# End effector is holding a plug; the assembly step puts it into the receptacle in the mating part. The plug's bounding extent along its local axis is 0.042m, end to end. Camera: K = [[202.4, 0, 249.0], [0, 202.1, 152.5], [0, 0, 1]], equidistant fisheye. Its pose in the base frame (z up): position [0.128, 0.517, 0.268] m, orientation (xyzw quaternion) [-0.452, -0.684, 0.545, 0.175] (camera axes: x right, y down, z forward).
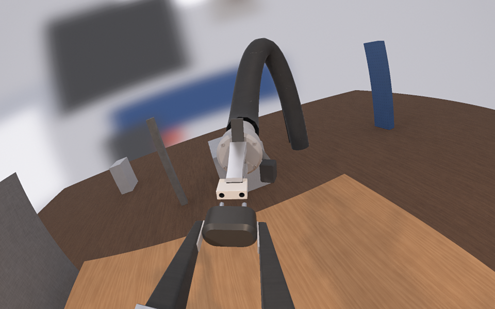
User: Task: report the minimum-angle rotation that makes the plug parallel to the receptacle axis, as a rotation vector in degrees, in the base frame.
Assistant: [0, 1, -1]
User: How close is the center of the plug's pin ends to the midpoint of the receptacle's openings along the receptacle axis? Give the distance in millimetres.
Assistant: 20.0 mm
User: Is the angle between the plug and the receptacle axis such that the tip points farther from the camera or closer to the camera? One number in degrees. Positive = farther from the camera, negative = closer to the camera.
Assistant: +1
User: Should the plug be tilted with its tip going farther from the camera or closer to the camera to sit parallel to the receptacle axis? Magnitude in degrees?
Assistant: 1° closer
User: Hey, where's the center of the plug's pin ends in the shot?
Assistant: (233, 204)
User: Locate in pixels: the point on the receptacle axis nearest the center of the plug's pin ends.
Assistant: (229, 207)
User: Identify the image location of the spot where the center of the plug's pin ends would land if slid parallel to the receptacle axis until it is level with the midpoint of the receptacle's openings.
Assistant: (234, 191)
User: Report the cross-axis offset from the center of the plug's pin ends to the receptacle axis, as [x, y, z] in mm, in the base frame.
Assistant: [2.1, -3.3, -3.1]
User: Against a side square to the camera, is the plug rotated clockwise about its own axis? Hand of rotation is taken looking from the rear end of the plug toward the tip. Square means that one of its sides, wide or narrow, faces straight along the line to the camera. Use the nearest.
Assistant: no
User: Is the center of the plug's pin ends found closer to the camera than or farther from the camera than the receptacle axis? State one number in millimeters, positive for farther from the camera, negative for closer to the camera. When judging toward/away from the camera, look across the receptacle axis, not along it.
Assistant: -4.4
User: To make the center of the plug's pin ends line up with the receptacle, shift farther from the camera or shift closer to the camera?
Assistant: farther
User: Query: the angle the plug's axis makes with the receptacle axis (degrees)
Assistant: 1
